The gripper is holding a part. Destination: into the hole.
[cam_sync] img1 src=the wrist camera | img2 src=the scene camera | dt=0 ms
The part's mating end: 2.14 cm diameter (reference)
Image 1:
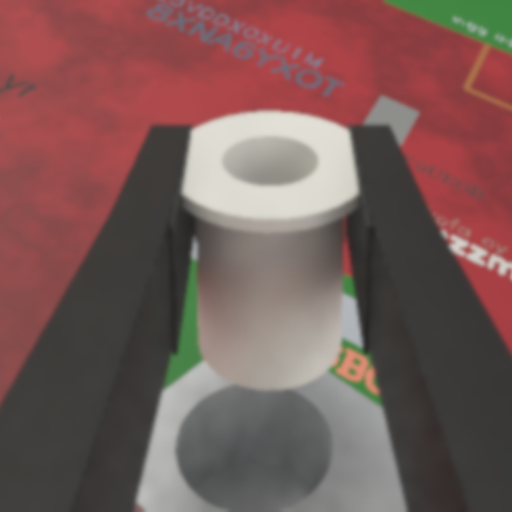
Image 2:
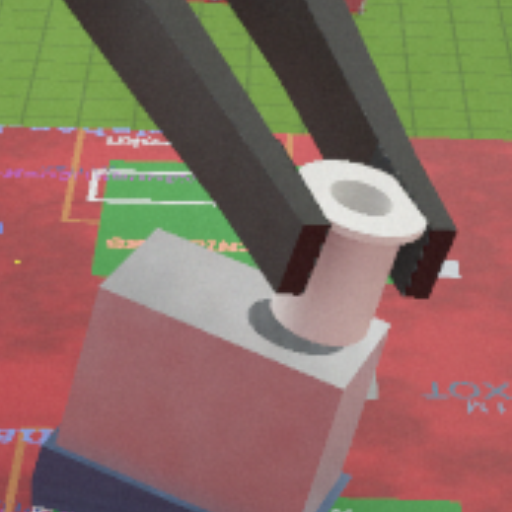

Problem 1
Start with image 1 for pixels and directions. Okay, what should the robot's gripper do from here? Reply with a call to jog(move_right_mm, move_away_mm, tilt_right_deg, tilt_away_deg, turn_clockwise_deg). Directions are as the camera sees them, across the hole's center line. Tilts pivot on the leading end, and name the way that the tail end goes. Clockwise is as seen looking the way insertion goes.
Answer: jog(-2.4, -10.6, 0, -3, 0)
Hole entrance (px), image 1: (254, 443)
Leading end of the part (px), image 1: (269, 337)
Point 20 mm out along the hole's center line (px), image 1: (253, 331)
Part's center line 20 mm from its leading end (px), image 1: (270, 221)
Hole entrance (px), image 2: (297, 326)
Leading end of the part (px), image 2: (319, 316)
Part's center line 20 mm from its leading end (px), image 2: (347, 238)
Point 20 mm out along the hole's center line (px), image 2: (322, 247)
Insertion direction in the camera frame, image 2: [-0.26, 0.85, 0.46]
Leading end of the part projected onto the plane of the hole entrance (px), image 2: (307, 353)
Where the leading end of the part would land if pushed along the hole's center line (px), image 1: (269, 385)

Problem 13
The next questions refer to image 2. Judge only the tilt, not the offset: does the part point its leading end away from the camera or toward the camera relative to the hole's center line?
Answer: Away

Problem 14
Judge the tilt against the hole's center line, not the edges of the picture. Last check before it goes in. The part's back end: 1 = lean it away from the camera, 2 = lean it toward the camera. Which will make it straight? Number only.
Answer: 1

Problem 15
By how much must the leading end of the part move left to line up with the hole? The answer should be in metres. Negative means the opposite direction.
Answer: 0.004

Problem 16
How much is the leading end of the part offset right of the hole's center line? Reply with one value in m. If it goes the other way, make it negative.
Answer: 0.004
